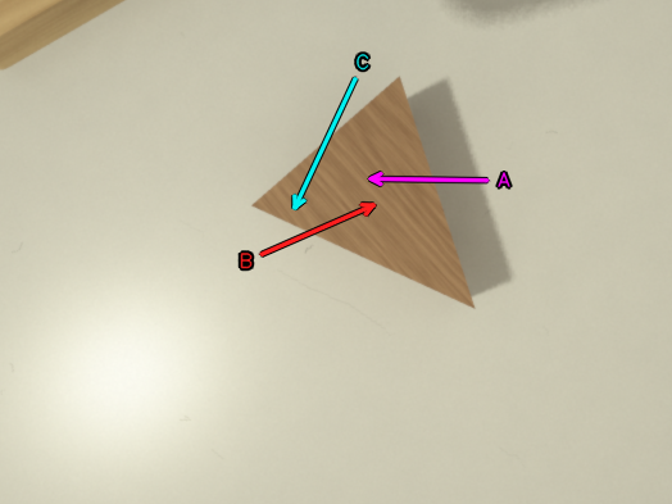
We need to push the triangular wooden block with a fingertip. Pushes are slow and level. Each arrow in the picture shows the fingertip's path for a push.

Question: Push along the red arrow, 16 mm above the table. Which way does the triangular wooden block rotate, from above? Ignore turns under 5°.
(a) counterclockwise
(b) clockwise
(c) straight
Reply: b
